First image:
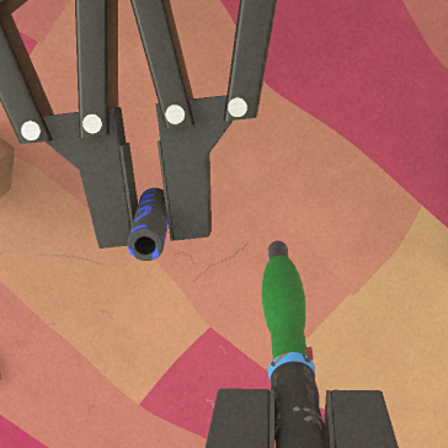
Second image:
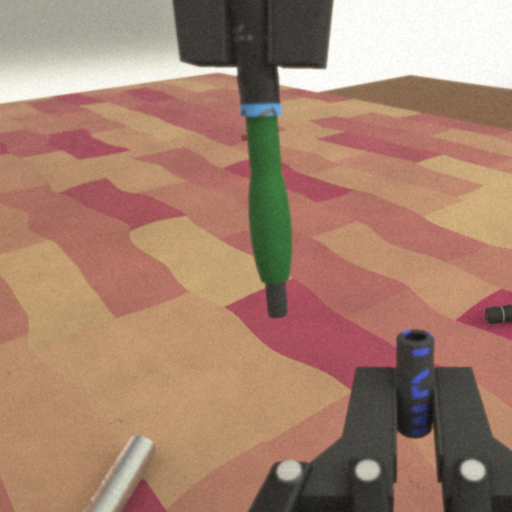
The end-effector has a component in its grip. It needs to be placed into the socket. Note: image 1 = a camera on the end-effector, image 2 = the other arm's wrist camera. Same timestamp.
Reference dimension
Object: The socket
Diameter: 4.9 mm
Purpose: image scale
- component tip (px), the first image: (277, 247)
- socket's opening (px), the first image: (145, 246)
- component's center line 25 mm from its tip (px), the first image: (284, 310)
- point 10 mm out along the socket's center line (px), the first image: (139, 267)
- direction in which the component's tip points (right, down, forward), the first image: [-0.05, -0.48, 0.88]
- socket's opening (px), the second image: (415, 336)
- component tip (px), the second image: (278, 315)
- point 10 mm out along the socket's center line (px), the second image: (416, 294)
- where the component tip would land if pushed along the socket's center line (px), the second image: (279, 332)
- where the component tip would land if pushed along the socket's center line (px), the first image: (277, 239)

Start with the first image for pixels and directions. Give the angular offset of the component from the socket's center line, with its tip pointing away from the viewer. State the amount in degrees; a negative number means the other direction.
-1

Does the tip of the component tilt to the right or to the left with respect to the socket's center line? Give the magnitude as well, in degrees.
left, 2 degrees

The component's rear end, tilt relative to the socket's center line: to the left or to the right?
right

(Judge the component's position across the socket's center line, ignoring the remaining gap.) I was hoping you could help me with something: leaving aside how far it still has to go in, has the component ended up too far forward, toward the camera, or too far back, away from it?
forward

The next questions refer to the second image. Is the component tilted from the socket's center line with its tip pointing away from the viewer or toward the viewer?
toward

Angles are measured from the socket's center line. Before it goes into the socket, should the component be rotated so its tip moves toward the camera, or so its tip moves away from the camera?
It should be rotated so its tip moves away from the camera.
